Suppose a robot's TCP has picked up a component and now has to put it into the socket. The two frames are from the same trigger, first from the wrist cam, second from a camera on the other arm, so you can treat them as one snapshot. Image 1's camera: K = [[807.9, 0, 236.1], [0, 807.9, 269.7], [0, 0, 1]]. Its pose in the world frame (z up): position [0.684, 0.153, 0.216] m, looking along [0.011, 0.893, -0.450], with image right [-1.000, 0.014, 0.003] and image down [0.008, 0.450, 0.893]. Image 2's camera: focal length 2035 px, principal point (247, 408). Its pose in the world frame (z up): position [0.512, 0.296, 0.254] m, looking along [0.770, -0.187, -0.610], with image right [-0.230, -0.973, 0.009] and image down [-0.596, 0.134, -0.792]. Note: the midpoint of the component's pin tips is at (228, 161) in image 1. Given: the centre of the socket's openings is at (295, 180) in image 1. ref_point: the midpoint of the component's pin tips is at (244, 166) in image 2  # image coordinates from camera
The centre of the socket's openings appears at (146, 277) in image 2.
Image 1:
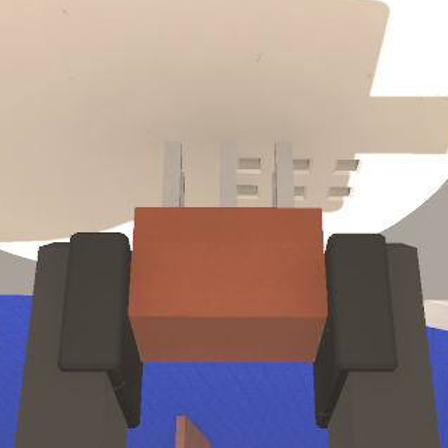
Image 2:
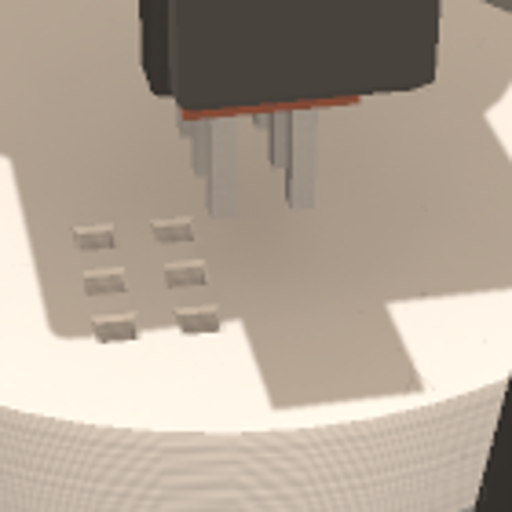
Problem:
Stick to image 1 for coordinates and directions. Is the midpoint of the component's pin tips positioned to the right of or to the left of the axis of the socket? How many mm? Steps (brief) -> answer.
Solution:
Tip at (228, 161), socket at (295, 180)
Gap along the axis ≈ 4.7 mm
Pushed straight in, it lands at (228, 136)
Its miss has a component of 66.4 px to the left
Scale that way ≈ 6.26 px/mm
Offset = 66.4 / 6.26 = 10.6 mm
=> 10.6 mm left

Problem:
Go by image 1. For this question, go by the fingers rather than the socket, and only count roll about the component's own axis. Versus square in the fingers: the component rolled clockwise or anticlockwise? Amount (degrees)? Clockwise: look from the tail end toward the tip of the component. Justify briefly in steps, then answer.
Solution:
Across its tip, its midline runs from (167, 161) to (289, 162)
Square in the fingers, that would run from (167, 161) to (289, 162)
So it's rolled about 0°
=> 0°

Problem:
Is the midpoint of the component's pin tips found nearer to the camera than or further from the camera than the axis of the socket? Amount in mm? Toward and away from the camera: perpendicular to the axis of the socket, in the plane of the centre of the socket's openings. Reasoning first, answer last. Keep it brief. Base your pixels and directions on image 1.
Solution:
Image 1: tip at (228, 161), socket at (295, 180)
Image 2: tip at (244, 166), socket at (146, 277)
Let g be the gap along the axis, d the offset away from image 1's camera, and s the offset to the right in image 1
s ≈ -10.6 mm
In image 1 it looks -3.2 mm out along the axis: 0.84 g + 0.54 d + 0.03 s = -3.2
In image 2 it looks 10.2 mm across the axis (right is positive): -0.98 d + 0.21 s = 10.2
Solving: g = 4.7 mm, d = -12.7 mm
=> 12.7 mm nearer

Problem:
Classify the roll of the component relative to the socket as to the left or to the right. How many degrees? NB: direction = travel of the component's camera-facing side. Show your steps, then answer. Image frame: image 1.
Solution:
Across its tip, its midline runs from (167, 161) to (289, 162)
Matched to the socket, that would run from (167, 160) to (289, 163)
So it's rolled about 2° to the left
=> 2° left
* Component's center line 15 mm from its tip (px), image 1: (228, 249)
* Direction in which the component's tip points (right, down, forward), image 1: [0.00, -0.89, 0.45]
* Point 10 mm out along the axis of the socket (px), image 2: (144, 190)
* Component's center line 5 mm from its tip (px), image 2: (244, 123)
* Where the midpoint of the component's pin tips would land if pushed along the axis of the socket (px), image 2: (243, 205)

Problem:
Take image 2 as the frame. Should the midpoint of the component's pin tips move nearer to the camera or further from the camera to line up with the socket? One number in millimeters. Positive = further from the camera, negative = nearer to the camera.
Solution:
-13.3
